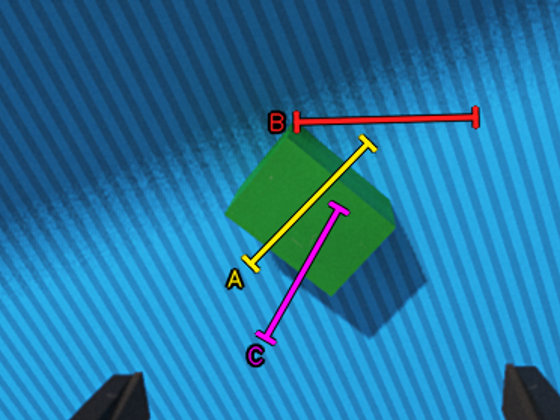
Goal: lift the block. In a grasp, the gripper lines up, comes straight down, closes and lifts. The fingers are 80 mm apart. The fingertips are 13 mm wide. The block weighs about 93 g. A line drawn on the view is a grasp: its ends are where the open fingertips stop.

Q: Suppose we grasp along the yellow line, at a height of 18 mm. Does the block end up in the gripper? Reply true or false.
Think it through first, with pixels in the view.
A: Open fingertips: (250, 263) and (368, 143)
Way in: clear.
The fingers overlap it by 22 mm from their tips.
Width at the pads: 43 mm
Once gripped, the pads press on it head-on.
Weight: about 93 g
Center of mass: (312, 206), 2 mm horizontally from the middle of where it's gripped
The pads can hold that.
Answer: true
